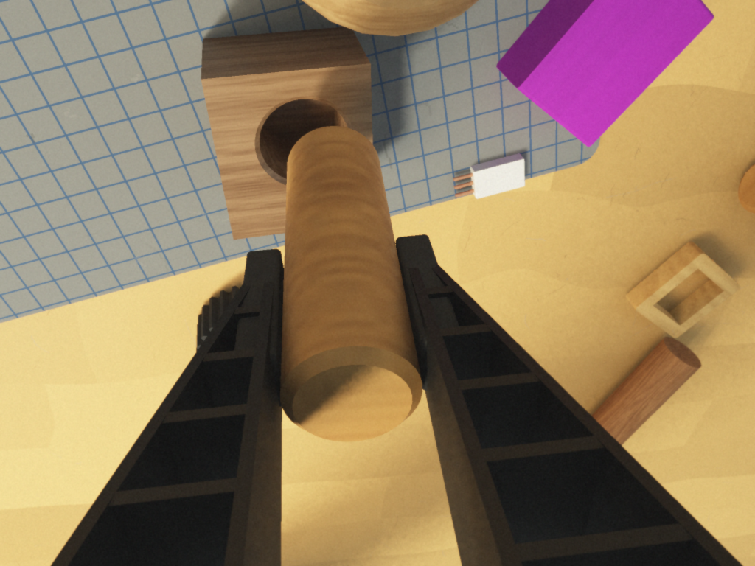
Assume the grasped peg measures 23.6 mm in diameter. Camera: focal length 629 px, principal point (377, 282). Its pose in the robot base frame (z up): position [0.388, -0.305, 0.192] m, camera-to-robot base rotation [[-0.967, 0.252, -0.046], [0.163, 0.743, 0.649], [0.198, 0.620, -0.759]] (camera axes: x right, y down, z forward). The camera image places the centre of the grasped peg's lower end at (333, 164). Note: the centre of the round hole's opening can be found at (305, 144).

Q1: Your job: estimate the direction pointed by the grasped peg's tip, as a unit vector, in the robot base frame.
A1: [-0.11, 0.00, -0.99]

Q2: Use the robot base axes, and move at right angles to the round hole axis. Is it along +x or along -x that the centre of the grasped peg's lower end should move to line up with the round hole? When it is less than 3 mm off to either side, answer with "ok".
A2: +x

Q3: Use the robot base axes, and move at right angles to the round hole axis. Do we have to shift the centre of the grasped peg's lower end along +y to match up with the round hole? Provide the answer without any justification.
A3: yes

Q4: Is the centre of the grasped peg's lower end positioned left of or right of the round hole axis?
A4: right

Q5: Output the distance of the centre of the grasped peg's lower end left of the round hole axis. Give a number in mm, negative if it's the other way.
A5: -5.7

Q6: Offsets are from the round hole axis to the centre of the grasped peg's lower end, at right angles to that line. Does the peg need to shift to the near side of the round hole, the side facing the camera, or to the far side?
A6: far

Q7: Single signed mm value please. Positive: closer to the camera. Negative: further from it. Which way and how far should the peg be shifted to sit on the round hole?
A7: -1.2

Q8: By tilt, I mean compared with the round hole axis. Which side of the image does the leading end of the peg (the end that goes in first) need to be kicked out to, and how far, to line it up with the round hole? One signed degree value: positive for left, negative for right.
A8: 6°

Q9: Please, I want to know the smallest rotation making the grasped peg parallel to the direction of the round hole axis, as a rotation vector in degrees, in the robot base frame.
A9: [0, -6, 0]
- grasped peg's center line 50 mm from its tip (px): (343, 292)
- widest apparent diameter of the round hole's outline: 90 px
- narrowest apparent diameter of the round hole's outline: 82 px
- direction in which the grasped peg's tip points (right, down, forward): [-0.09, -0.64, 0.76]
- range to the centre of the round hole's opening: 18.0 cm
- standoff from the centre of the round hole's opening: 17.2 mm
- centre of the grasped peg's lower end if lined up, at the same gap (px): (312, 174)
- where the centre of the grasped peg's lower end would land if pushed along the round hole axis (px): (324, 135)
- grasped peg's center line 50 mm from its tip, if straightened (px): (370, 286)
